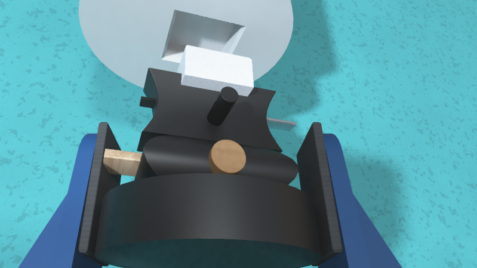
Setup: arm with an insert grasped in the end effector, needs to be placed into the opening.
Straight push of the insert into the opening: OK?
No. Shift the insert 2.3 mm to the left and 0.7 mm toward the viewer. Then slide it straight in.
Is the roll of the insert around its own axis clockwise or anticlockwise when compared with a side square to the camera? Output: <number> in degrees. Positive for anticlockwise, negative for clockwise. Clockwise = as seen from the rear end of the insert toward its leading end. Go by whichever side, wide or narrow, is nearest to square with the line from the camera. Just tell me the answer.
-17
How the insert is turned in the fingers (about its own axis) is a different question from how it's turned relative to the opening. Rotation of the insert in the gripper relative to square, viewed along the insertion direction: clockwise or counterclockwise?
Clockwise
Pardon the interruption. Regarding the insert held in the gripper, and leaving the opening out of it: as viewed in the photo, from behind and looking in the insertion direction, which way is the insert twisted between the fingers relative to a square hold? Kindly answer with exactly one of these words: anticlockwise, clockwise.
clockwise
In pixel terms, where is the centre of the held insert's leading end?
(209, 71)
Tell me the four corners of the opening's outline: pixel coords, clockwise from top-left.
(177, 12), (242, 28), (221, 69), (164, 58)
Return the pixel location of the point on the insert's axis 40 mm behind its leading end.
(210, 218)
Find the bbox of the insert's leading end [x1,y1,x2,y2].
[173, 44, 249, 93]
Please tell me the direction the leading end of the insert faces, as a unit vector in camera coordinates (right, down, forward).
[0.00, -0.88, 0.47]
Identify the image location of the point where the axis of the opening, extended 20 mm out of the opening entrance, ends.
(200, 103)
